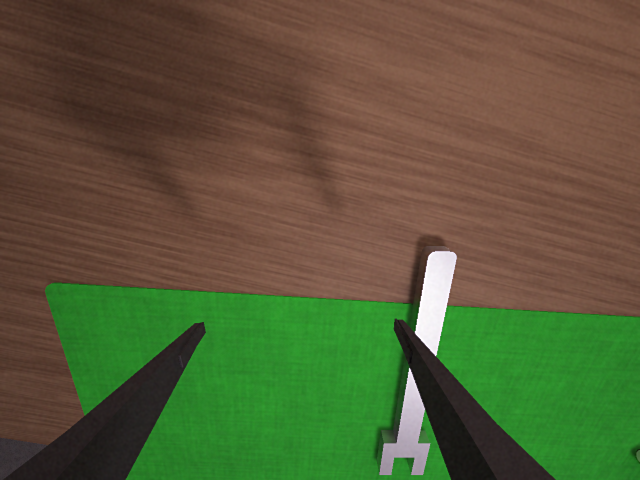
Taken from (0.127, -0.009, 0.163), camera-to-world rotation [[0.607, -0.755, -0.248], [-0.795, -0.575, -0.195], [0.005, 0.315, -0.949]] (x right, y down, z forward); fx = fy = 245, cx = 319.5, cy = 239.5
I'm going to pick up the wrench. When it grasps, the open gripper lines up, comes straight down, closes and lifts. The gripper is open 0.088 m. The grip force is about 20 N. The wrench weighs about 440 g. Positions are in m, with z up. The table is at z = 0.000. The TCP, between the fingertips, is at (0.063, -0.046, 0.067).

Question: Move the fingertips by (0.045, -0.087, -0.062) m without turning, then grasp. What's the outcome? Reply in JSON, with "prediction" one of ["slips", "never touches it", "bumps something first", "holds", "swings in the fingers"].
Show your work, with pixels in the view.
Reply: Open fingertips: (377, 290) and (498, 288)
Their height above the table: 0.005 m
Way in: clear.
The fingers overlap it by 0.006 m from their tips.
Width at the pads: 0.018 m
Once gripped, the pads press on it head-on.
Weight: about 440 g
Center of mass: (414, 387), 0.093 m horizontally from the middle of where it's gripped
That's more twist than the pads can resist.
Answer: {"prediction": "swings in the fingers"}
